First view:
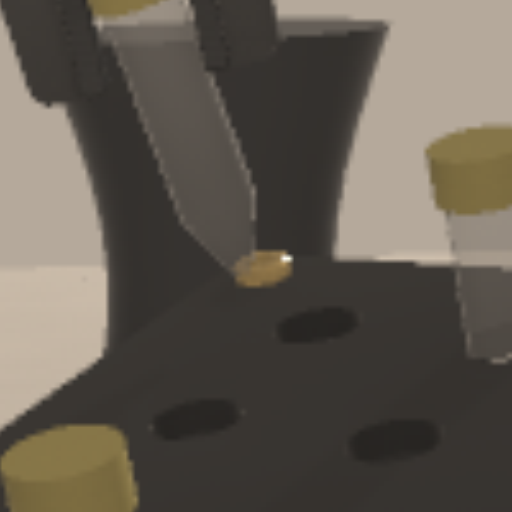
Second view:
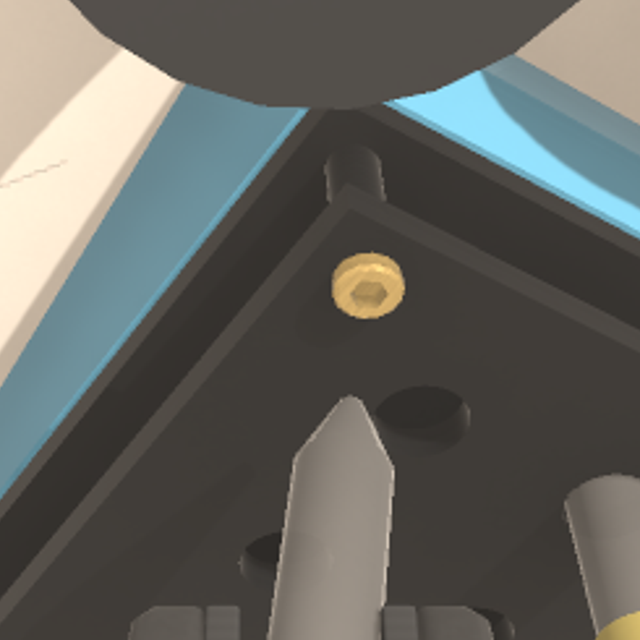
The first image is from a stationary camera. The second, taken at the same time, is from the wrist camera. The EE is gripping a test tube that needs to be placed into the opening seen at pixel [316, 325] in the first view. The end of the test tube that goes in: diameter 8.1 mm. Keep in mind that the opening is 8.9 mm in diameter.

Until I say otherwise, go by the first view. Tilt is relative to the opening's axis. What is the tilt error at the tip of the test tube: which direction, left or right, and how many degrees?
Right, 9°
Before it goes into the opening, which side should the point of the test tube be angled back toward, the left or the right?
It should be angled back toward the left.
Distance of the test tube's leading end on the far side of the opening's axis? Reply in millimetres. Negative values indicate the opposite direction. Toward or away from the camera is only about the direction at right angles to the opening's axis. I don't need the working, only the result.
7.3
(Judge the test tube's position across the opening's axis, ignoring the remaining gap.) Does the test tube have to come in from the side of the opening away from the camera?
Yes
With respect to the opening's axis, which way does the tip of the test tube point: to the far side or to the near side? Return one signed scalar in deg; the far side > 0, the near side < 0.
-1
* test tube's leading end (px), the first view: (242, 271)
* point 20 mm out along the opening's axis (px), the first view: (281, 137)
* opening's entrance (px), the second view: (421, 422)
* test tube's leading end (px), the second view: (350, 404)
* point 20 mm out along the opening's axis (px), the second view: (450, 613)
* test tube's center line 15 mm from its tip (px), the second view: (334, 549)
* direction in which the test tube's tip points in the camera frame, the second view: [0.12, -0.53, 0.84]
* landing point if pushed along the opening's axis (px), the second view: (346, 367)
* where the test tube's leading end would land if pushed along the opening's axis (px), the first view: (250, 311)
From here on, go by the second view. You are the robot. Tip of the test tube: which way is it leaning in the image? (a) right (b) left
a
